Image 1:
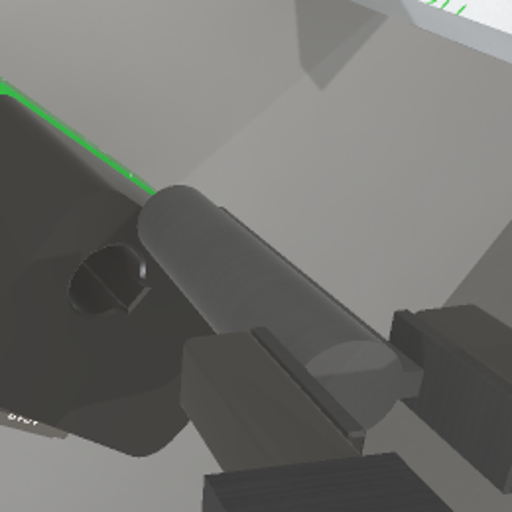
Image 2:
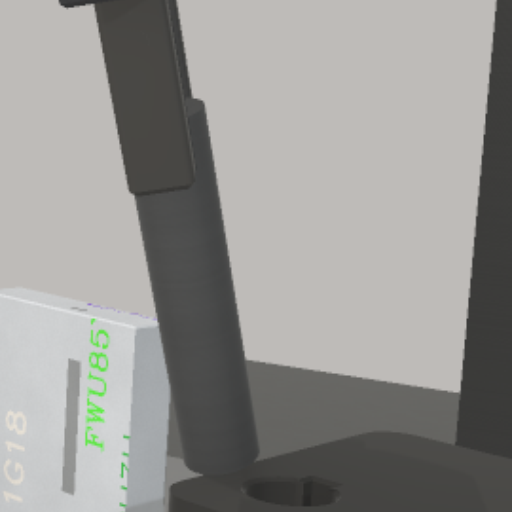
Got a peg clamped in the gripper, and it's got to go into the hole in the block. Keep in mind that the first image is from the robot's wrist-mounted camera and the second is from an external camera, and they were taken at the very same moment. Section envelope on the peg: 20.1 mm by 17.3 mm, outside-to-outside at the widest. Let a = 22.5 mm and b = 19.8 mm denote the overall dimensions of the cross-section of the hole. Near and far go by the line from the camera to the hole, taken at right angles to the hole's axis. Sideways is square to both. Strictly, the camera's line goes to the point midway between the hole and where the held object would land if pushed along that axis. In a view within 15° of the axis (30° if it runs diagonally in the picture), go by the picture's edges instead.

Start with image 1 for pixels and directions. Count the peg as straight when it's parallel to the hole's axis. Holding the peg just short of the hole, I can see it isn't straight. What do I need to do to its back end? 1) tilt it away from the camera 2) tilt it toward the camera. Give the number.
1
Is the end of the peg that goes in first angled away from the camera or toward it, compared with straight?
away
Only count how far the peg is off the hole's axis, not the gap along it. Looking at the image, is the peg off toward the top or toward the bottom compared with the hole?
It's off toward the top of the image.
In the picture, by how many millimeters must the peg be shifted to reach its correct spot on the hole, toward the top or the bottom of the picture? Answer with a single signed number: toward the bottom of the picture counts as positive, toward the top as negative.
+21 mm
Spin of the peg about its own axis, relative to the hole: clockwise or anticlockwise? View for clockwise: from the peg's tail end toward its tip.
anticlockwise
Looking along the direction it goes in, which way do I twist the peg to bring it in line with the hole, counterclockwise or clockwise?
Twist it 40° clockwise.
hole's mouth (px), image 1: [106, 282]
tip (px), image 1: [173, 221]
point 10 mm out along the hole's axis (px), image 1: [127, 304]
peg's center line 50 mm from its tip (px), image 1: [260, 308]
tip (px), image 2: [221, 454]
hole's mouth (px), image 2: [290, 490]
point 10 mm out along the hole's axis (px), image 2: [294, 445]
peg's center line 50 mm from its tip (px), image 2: [186, 250]
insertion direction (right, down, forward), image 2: [-0.06, 0.99, 0.15]
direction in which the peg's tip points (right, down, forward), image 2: [0.17, 0.90, 0.39]
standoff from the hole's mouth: 3 mm
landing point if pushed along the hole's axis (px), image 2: [220, 467]
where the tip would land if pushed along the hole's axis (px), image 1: [166, 215]
